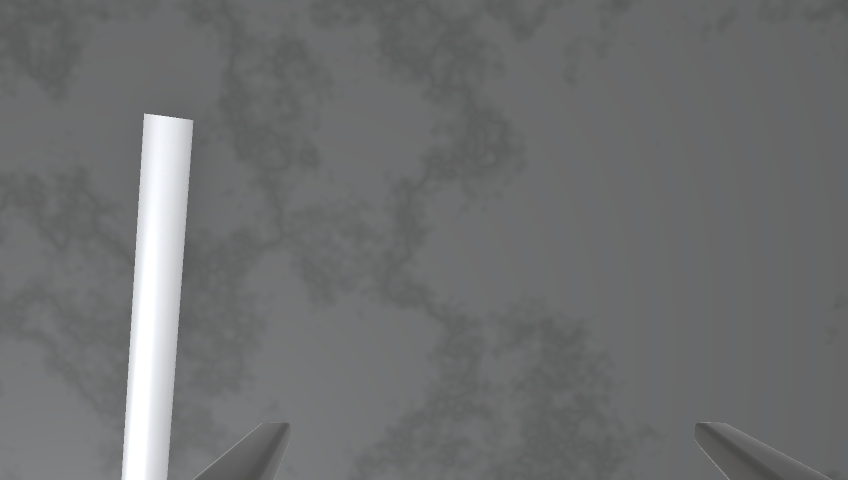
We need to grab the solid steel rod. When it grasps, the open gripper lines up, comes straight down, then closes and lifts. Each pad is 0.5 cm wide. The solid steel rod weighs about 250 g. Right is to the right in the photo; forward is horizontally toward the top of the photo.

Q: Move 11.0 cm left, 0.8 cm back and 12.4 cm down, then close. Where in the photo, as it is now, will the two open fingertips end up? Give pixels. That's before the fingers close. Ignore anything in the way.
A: (77, 304) and (266, 304)

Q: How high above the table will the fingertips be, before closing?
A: 0.5 cm

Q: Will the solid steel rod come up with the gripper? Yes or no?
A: Yes
